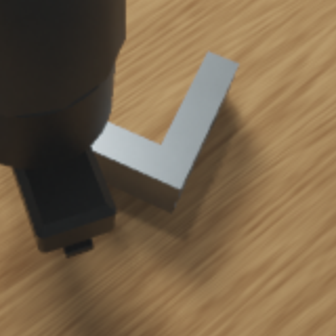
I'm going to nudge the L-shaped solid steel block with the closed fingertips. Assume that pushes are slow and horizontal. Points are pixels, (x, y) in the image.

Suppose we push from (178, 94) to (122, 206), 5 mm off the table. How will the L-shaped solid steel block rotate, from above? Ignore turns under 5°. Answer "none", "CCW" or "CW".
none
